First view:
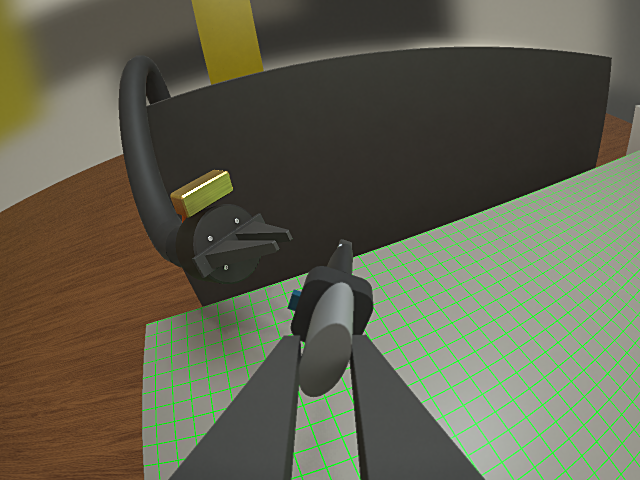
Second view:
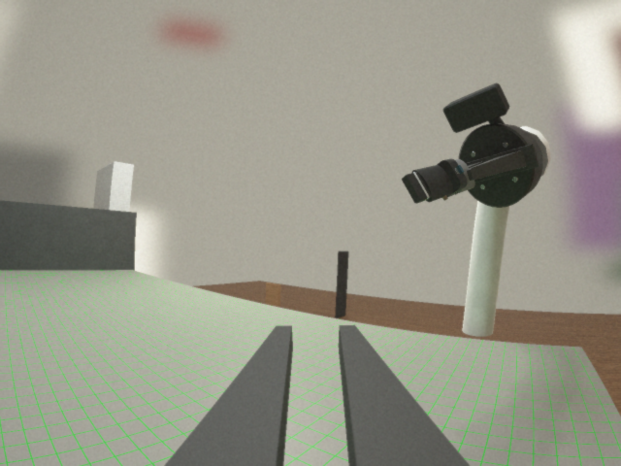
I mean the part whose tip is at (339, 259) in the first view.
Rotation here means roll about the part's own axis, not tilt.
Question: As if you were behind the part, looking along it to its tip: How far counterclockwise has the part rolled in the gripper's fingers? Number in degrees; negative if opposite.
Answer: -17.8
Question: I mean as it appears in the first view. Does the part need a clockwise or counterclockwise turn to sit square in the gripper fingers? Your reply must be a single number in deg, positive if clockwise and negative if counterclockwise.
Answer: -17.8
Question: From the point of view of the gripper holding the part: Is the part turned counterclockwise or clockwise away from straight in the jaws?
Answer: Clockwise
